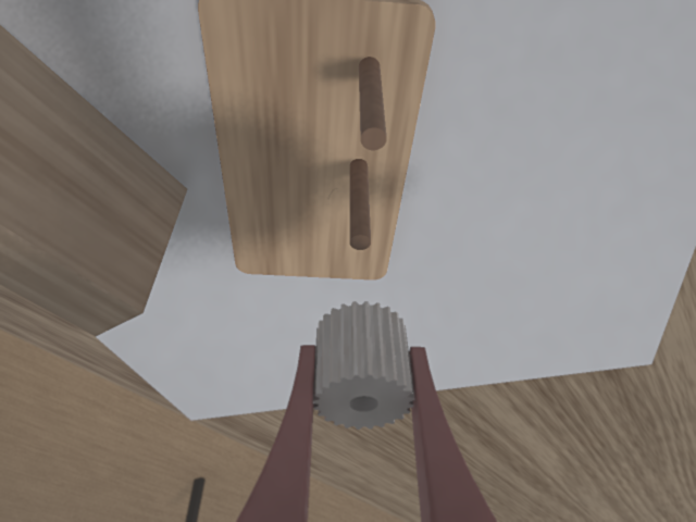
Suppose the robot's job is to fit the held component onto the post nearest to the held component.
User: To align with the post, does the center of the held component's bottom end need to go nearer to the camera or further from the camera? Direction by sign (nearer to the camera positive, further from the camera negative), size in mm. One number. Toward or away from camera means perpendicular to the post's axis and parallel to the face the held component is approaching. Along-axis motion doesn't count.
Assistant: 3.6
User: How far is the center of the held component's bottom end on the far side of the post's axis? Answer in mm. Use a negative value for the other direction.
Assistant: 3.6
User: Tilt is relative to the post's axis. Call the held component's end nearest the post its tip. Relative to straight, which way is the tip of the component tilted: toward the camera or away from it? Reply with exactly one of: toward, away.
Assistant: away
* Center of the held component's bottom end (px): [361, 331]
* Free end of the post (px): [360, 242]
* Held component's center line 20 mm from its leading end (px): [363, 395]
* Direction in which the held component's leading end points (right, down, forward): [-0.01, -0.68, 0.74]
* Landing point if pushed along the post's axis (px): [359, 250]
